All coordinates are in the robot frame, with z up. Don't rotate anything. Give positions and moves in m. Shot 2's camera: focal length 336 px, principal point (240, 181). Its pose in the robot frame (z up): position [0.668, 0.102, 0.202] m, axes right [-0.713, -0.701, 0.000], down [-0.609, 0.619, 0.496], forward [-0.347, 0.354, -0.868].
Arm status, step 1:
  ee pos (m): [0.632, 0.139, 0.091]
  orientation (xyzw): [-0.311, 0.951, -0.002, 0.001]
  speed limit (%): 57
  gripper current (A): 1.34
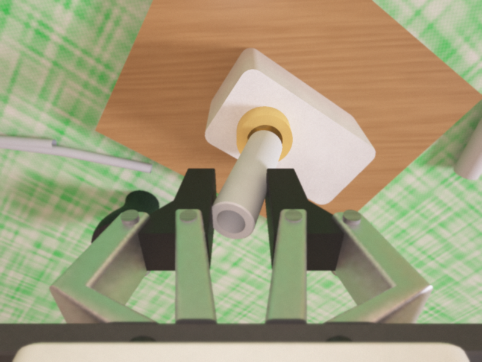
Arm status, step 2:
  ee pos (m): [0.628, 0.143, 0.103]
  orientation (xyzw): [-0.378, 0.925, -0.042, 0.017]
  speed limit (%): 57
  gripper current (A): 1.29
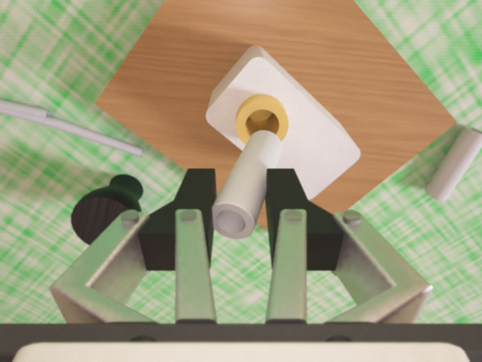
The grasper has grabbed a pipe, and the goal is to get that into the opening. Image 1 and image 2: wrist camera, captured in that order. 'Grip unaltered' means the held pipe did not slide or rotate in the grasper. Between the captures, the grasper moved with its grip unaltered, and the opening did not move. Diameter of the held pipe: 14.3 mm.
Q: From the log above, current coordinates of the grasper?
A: [0.628, 0.143, 0.103]
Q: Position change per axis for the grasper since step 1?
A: [-0.004, 0.004, 0.012]
